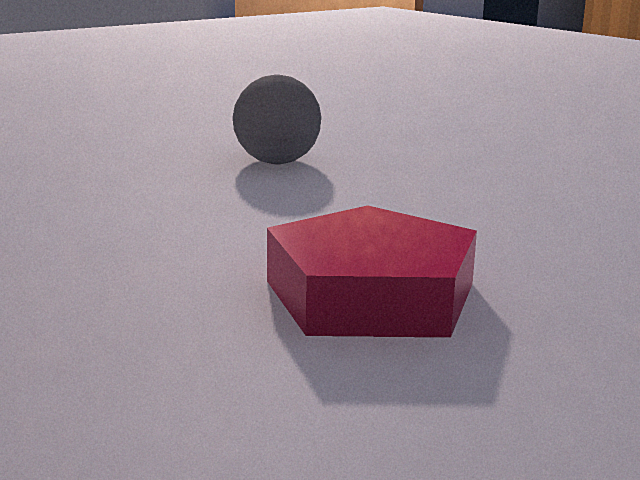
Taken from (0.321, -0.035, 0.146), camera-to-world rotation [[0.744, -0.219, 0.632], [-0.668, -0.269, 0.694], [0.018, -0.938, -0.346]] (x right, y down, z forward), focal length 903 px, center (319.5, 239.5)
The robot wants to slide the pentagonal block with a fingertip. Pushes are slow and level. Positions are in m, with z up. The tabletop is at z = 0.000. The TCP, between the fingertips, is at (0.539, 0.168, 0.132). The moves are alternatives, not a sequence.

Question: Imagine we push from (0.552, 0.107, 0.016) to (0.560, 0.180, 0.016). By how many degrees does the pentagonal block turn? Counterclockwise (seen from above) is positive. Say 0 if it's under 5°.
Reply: 0

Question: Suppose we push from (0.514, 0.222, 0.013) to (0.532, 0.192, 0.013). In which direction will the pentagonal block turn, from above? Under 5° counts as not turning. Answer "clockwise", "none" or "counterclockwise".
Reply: counterclockwise

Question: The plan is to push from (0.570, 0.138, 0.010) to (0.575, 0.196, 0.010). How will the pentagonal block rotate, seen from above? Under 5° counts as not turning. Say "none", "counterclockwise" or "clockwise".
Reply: counterclockwise

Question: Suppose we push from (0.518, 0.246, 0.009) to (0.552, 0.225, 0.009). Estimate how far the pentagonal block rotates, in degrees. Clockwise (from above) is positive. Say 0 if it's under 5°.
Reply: 13

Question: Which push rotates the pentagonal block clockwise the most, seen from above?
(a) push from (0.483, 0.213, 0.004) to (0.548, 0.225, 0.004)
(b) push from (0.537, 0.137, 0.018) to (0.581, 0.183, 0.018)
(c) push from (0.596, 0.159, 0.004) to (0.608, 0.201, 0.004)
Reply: (a)

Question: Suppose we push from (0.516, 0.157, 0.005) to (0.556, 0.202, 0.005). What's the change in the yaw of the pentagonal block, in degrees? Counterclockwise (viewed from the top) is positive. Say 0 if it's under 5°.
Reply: -16

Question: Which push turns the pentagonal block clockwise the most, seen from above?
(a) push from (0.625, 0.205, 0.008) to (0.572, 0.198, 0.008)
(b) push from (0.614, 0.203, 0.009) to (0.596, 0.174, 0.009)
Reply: (b)

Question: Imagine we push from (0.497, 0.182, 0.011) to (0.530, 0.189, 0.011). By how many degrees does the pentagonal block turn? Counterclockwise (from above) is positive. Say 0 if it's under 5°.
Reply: 0

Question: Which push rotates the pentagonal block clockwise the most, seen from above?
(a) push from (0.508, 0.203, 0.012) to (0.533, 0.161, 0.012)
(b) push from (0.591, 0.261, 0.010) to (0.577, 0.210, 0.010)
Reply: (b)
